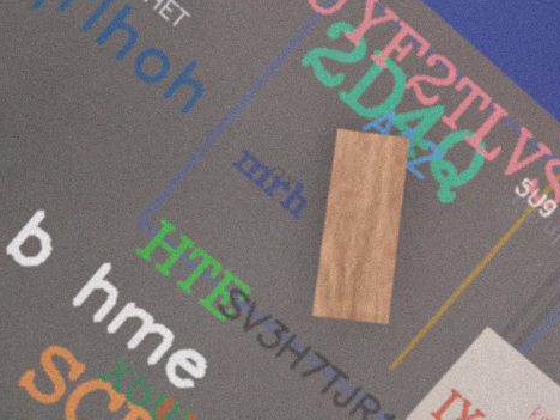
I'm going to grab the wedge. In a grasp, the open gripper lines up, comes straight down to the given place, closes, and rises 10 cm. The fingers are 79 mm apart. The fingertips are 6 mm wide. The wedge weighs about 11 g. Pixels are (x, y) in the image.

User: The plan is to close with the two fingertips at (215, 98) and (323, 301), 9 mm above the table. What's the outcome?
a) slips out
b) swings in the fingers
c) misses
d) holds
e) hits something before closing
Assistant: e
